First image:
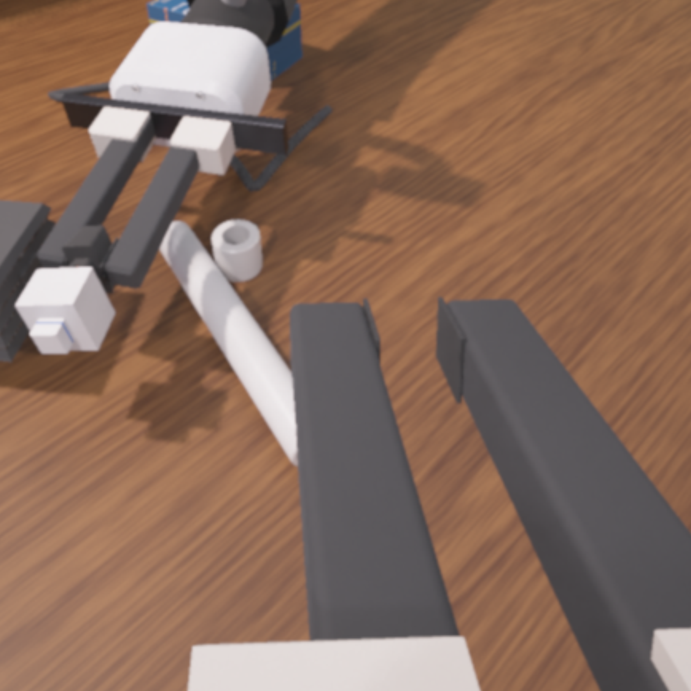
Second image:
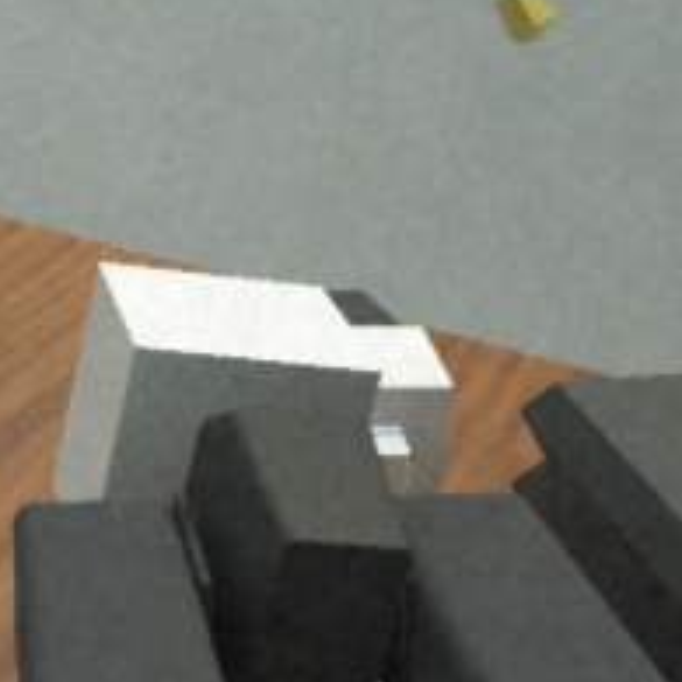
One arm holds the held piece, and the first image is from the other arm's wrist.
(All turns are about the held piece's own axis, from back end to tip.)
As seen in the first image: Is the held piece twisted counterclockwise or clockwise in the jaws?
counterclockwise
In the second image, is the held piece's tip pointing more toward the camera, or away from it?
away
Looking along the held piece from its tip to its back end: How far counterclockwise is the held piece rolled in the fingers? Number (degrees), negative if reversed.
10
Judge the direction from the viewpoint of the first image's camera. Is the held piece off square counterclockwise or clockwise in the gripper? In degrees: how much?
counterclockwise, 10°
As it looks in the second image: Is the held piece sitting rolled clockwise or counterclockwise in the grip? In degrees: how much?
clockwise, 10°
